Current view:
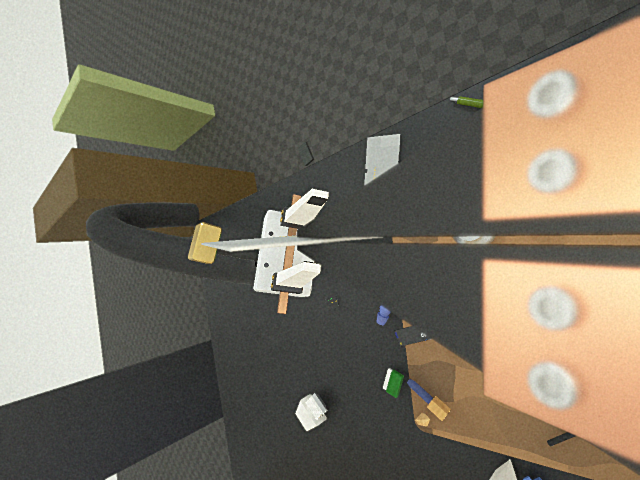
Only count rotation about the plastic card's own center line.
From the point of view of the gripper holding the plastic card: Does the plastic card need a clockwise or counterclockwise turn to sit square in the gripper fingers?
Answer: Clockwise
